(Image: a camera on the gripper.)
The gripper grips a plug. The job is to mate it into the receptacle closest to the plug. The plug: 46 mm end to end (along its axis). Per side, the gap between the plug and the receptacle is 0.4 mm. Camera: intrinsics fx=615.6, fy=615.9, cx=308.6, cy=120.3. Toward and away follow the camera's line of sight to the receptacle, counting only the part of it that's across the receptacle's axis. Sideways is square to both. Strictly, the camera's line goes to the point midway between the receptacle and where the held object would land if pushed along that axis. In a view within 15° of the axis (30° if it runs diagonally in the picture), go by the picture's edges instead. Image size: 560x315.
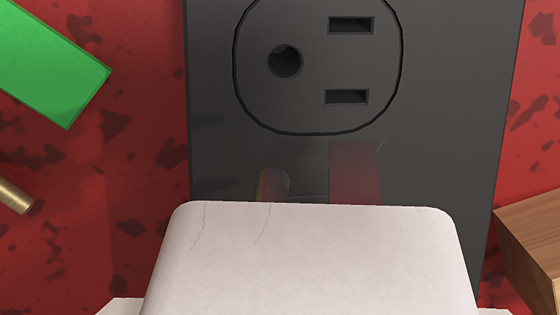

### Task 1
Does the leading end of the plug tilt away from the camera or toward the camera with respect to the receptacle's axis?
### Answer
Toward
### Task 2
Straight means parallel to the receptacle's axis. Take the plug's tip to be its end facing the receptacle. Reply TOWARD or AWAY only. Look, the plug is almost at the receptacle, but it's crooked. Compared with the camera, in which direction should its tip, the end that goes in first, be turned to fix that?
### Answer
AWAY
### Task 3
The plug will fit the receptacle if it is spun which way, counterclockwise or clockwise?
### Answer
clockwise
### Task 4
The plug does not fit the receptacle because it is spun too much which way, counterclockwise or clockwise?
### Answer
counterclockwise
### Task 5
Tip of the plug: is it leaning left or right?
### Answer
Right.
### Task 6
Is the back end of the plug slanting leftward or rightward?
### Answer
It slants leftward.
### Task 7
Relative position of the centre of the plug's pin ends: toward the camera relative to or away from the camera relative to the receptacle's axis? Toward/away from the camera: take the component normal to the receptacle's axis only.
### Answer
Away
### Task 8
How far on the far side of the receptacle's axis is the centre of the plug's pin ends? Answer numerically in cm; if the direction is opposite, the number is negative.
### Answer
0.9
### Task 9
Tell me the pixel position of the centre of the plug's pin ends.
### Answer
(313, 178)
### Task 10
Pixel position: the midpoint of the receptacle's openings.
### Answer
(319, 62)
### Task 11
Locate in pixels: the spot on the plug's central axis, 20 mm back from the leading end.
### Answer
(310, 281)
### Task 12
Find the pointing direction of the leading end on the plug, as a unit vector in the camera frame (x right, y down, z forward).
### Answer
[0.02, -0.52, 0.85]
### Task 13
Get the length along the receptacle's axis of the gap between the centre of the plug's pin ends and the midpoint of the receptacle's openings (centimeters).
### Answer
2.0 cm
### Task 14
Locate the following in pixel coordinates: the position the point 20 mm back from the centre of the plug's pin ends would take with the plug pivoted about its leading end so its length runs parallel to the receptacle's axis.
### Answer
(339, 256)
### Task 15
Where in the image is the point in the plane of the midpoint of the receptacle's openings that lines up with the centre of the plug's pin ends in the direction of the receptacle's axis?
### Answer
(296, 127)
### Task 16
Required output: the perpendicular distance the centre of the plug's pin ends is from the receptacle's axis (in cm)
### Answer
1.2 cm
